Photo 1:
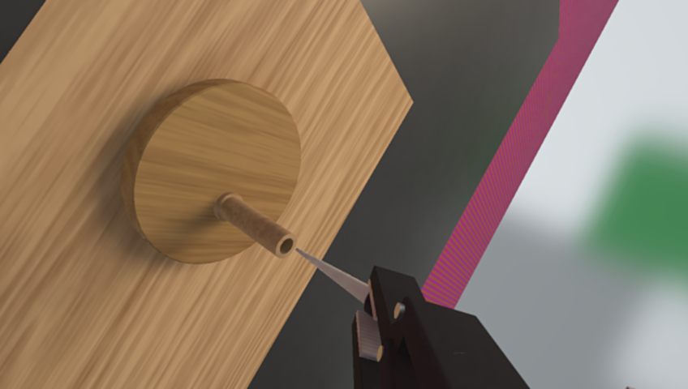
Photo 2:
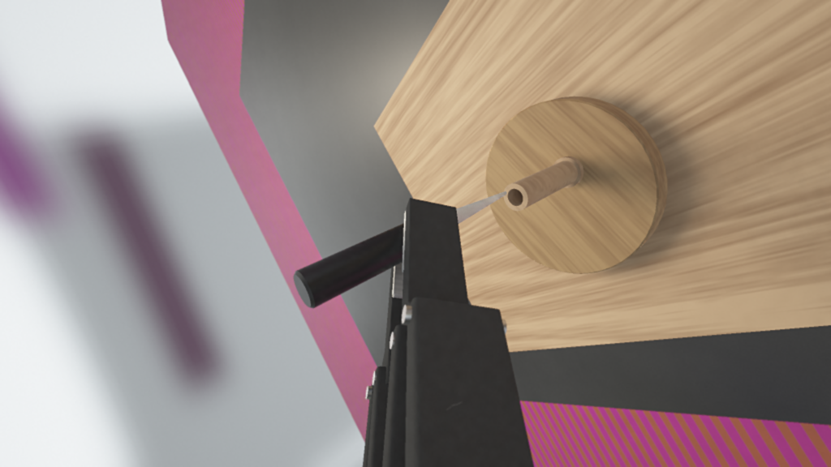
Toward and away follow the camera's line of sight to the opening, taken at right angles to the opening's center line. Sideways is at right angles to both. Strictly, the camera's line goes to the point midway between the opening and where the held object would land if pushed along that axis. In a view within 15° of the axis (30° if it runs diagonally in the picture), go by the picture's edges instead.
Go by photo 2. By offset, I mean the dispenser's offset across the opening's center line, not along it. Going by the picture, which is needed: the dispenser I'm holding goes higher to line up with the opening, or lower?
lower
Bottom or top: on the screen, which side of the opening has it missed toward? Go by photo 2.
top
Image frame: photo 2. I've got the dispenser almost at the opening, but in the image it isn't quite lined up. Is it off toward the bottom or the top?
top
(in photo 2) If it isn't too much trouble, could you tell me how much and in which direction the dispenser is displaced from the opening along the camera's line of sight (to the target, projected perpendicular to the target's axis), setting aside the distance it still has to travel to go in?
1.5 mm away from the camera
